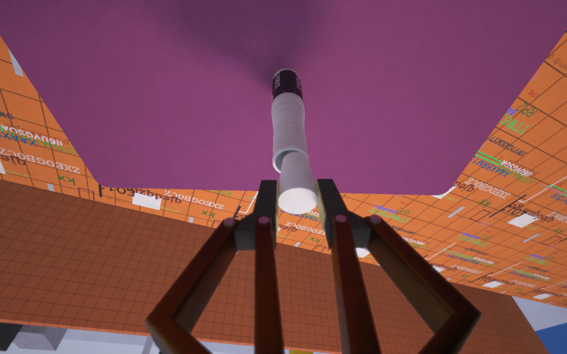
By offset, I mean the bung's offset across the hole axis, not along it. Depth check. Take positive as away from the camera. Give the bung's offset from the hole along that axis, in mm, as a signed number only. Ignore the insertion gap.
-5
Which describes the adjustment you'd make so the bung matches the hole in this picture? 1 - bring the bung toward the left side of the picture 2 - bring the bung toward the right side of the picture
1
